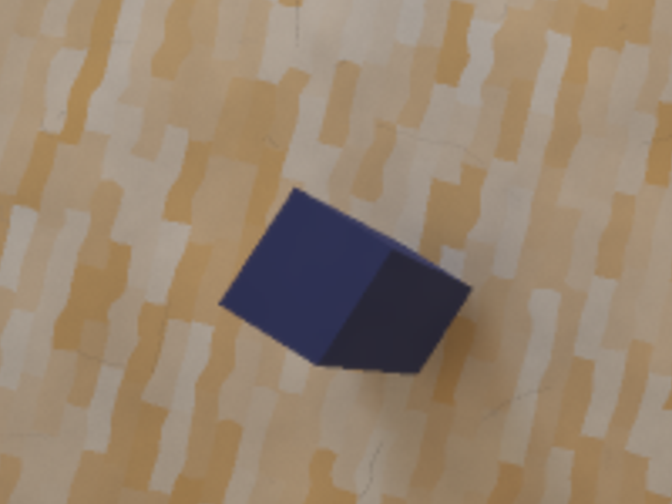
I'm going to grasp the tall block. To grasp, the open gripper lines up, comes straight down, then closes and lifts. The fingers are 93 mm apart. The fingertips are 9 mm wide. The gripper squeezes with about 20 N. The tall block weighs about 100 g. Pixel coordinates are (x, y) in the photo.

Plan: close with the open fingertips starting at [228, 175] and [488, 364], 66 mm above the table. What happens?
It's held firmly, and lifts cleanly.
